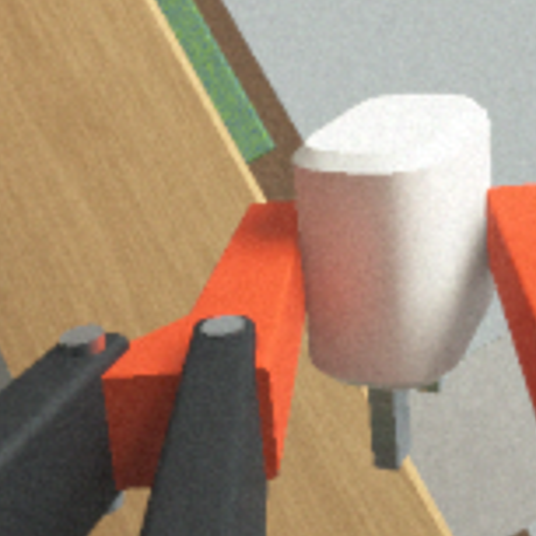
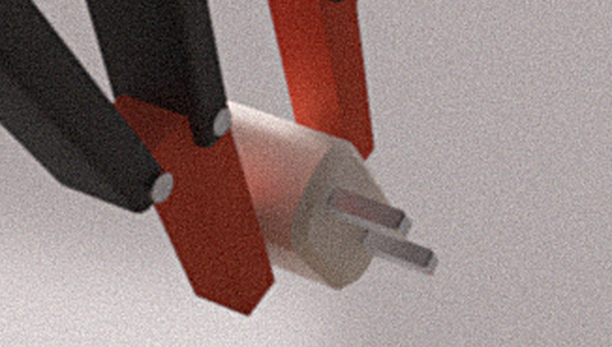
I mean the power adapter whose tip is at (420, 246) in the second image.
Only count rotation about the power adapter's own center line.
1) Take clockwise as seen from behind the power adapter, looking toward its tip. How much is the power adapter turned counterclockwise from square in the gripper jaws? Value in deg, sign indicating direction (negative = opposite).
-20

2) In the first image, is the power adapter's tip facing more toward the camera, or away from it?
Away
